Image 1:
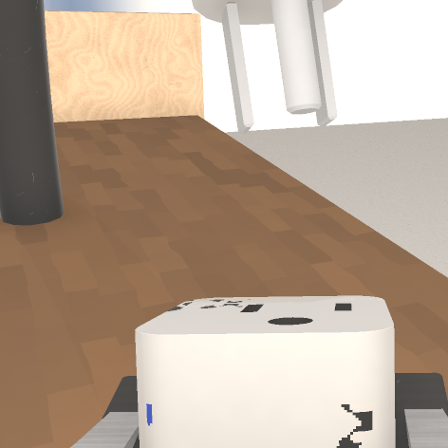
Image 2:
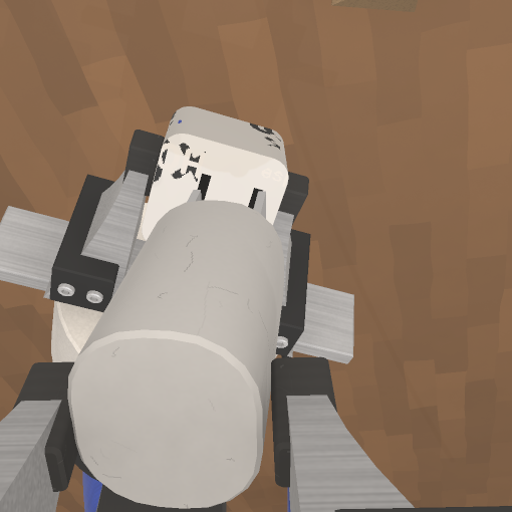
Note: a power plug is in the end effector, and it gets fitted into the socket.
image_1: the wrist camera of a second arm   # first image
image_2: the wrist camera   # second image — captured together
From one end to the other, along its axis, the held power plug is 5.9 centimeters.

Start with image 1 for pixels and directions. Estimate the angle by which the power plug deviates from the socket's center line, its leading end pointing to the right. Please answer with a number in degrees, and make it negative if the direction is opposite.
7
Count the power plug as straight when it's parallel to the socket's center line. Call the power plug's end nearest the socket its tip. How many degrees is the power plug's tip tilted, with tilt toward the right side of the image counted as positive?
7°
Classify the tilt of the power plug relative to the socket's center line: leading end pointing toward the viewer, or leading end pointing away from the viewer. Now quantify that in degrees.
Toward, 1 degree
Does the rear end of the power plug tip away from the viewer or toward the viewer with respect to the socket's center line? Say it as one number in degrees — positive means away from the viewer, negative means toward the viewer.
1
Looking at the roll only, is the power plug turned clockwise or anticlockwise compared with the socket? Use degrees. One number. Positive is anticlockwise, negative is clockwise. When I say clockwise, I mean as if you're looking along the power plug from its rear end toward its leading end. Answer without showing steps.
18
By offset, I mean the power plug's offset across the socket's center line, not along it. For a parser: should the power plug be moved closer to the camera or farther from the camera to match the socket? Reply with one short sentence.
It should be moved closer to the camera.
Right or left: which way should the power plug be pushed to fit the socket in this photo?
It should be pushed to the left.
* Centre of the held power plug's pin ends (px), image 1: [295, 120]
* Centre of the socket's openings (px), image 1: [294, 313]
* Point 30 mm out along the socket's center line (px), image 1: [289, 81]
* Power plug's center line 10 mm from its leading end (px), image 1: [285, 50]
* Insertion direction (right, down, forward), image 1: [0.02, 1.00, 0.07]
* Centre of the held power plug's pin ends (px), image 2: [230, 228]
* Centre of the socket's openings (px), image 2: [222, 213]
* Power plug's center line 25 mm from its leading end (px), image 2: [210, 289]
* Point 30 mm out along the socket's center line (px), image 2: [218, 278]
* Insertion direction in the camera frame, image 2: [-0.01, -0.47, 0.88]
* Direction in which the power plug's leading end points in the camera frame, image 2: [0.11, -0.42, 0.90]
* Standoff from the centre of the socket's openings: 26.5 mm
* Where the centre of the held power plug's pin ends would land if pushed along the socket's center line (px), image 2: [233, 177]
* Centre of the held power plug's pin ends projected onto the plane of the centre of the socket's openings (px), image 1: [298, 302]
